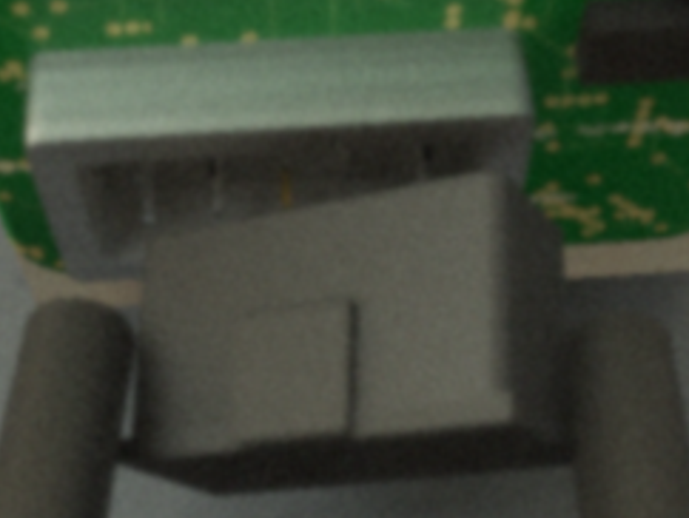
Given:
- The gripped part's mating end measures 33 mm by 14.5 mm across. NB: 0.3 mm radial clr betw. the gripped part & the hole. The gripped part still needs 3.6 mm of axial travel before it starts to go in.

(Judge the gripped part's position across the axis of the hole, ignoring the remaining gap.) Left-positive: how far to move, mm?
5.2 mm
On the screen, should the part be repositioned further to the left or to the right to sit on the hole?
It should be repositioned further to the left.
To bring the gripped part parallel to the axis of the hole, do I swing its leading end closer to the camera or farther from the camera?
farther
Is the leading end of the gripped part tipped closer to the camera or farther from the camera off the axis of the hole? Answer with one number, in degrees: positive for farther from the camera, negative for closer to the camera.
-10
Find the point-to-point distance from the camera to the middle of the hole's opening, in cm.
11.6 cm
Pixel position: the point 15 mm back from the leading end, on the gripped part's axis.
(346, 409)
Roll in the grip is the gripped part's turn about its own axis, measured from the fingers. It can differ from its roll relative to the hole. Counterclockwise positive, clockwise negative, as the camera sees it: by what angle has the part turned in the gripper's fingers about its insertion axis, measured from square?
29°
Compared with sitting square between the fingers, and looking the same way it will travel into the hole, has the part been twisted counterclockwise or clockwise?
counterclockwise
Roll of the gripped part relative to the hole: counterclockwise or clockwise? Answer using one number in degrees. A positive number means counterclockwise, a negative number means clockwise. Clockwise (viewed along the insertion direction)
29
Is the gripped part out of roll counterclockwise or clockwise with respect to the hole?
counterclockwise
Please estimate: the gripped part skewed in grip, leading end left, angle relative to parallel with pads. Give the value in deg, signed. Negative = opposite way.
0
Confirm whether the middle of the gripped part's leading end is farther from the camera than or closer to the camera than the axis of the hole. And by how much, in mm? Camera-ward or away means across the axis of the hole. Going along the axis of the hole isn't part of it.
0.0 mm
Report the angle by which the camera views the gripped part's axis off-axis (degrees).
68°
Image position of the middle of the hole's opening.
(286, 204)
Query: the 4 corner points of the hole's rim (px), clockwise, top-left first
(71, 164), (492, 140), (476, 240), (101, 263)
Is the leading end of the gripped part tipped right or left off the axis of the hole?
right
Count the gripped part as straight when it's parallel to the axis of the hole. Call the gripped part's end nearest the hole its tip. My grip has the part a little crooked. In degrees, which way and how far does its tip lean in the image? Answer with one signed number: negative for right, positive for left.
-6°
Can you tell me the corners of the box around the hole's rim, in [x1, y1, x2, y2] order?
[71, 140, 492, 263]
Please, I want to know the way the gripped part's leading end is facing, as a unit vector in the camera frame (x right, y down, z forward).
[0.02, -0.95, 0.31]
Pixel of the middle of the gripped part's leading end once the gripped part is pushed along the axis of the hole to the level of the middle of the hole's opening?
(347, 200)
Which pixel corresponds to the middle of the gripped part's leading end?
(350, 235)
